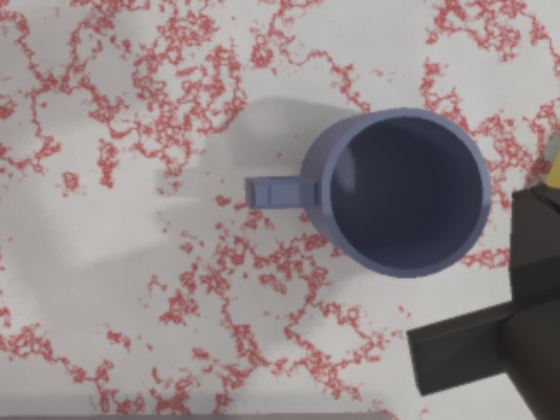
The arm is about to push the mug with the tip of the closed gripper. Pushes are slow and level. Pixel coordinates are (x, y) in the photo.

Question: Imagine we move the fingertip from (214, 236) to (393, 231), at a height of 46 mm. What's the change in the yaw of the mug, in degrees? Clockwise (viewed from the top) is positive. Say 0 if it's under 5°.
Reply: -39
